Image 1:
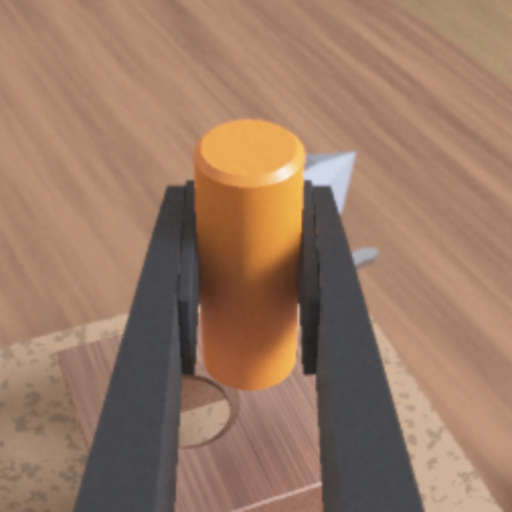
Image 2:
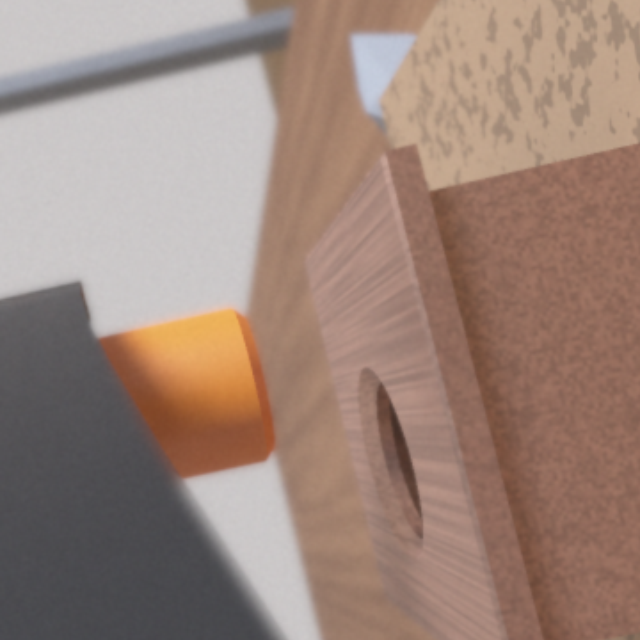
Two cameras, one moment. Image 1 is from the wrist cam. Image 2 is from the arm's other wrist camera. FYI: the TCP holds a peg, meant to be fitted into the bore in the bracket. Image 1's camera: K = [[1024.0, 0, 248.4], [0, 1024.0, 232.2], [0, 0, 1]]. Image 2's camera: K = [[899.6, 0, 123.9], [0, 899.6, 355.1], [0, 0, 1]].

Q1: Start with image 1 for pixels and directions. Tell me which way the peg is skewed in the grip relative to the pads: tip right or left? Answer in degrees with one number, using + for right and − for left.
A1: 0.0
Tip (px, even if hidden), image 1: (248, 359)
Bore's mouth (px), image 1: (183, 403)
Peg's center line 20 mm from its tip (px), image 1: (248, 272)
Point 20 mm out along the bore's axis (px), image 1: (178, 323)
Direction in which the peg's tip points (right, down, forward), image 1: [0.00, 0.76, 0.65]
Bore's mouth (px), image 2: (388, 462)
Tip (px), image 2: (258, 382)
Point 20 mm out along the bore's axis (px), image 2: (197, 503)
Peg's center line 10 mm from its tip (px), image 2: (160, 403)
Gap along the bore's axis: 11.4 mm
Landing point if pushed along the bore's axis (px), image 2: (371, 357)
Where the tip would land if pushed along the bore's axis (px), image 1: (248, 402)
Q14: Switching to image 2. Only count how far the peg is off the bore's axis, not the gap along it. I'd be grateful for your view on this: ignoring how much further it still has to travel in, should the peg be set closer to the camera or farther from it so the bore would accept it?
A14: farther
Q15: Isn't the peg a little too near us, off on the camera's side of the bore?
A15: Yes
